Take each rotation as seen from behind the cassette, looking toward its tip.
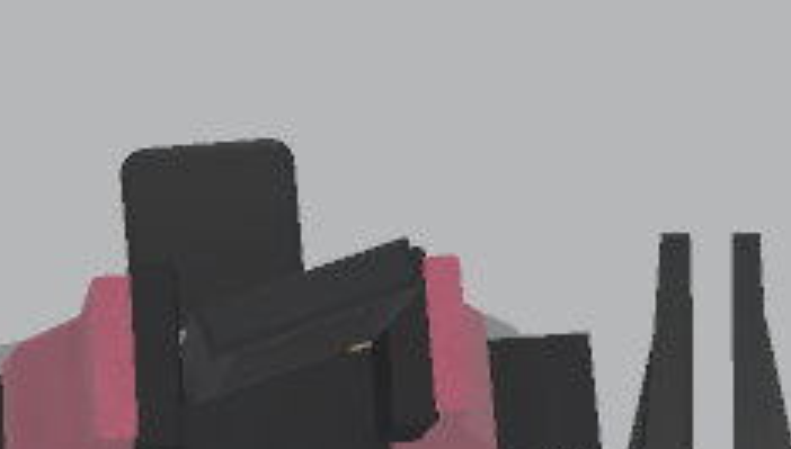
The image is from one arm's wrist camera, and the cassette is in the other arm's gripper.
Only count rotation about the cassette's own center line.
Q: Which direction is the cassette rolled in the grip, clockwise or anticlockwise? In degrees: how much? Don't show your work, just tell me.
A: 16° clockwise
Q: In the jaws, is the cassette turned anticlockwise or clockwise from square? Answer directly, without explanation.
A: Clockwise
